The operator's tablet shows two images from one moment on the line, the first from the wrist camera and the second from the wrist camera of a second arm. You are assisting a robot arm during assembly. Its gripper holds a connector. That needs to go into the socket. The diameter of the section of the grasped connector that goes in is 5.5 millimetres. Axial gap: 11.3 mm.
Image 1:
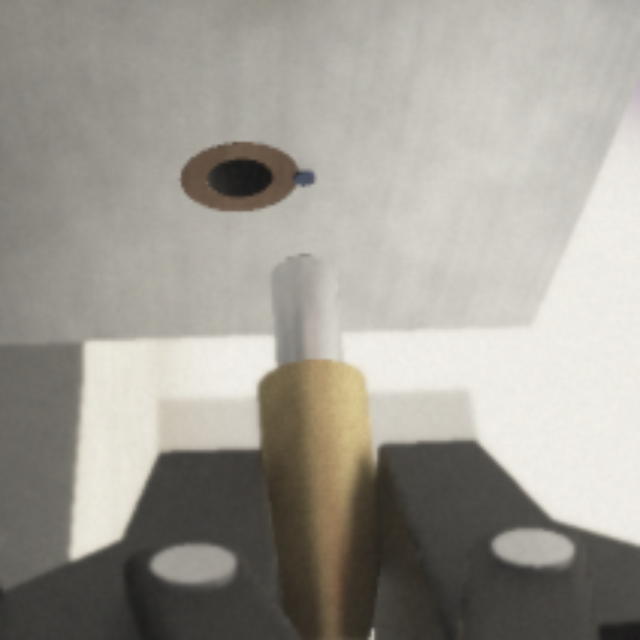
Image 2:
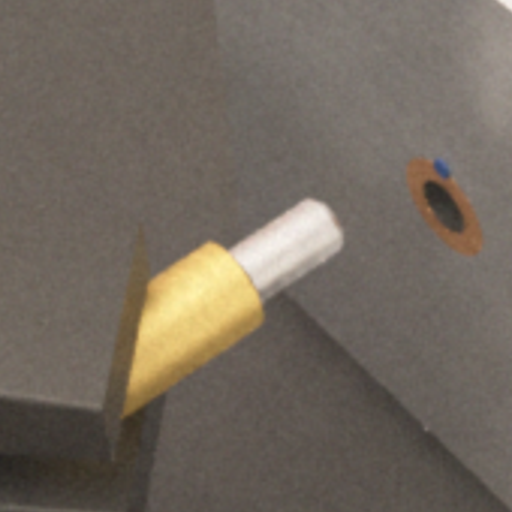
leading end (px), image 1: (302, 266)
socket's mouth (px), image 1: (239, 178)
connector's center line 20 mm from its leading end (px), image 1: (319, 491)
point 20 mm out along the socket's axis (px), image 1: (250, 377)
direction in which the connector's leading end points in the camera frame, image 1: [-0.03, -0.88, 0.47]
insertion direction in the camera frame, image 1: [-0.03, -0.89, 0.46]
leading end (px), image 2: (328, 220)
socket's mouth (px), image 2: (444, 206)
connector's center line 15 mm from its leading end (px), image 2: (197, 308)
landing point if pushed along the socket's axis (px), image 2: (422, 156)
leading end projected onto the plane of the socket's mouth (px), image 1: (293, 157)
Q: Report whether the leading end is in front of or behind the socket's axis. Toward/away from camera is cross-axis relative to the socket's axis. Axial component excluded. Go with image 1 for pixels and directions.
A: in front
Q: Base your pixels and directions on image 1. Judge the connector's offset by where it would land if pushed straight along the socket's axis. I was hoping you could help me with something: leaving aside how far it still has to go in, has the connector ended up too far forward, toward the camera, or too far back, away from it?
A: forward
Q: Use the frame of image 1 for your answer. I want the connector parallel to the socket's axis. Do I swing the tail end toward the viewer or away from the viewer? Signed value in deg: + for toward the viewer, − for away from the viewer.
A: -0.5
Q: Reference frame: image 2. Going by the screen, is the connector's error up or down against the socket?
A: The error is up on the screen.
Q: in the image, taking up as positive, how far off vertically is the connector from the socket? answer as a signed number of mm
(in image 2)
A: +5.0 mm
